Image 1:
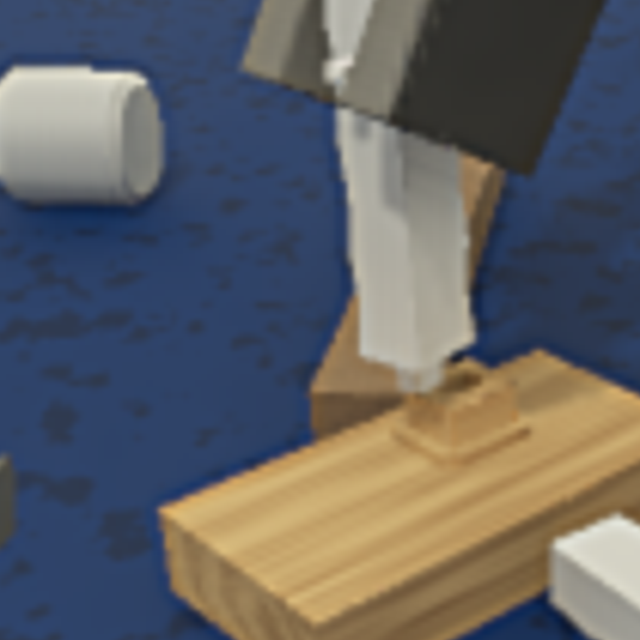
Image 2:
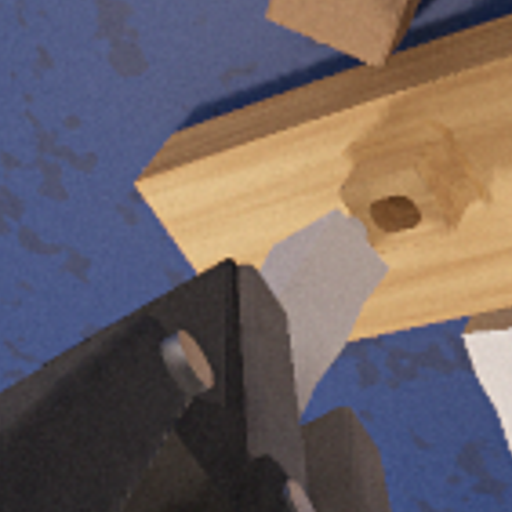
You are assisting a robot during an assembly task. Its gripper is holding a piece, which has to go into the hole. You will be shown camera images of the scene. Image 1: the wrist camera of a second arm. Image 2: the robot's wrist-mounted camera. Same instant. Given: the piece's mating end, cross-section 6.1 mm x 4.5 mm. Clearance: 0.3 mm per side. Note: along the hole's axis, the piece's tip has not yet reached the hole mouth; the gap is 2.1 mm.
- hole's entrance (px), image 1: [459, 382]
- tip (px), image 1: [420, 383]
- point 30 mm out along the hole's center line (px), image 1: [451, 174]
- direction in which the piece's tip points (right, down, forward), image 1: [0.03, 0.88, 0.47]
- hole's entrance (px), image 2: [395, 214]
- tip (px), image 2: [346, 232]
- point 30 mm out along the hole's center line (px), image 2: [306, 376]
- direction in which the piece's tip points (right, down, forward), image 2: [0.43, -0.68, 0.60]
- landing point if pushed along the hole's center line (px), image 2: [351, 222]
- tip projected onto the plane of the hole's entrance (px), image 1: [421, 396]

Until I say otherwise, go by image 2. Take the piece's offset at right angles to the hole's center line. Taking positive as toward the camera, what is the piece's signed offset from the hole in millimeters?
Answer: -4.8 mm

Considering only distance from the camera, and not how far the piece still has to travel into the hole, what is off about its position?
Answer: It is too far from the camera

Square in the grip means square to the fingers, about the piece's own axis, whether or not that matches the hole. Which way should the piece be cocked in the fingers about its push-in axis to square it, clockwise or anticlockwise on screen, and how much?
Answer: clockwise, 12°

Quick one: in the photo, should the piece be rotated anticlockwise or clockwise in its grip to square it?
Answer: It should be rotated clockwise in its grip.

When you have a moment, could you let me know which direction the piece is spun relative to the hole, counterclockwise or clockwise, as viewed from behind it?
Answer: Counterclockwise

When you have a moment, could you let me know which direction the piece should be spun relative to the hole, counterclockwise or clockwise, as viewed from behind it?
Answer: Clockwise

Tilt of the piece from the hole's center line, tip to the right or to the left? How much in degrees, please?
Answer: right, 2°

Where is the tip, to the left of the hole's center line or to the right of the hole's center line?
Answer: left

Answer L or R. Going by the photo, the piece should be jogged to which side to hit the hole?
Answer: R

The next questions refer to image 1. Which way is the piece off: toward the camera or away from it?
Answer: Toward the camera, 3.6 mm.

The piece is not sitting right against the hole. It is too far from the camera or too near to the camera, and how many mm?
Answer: Too near to the camera, by 3.6 mm.
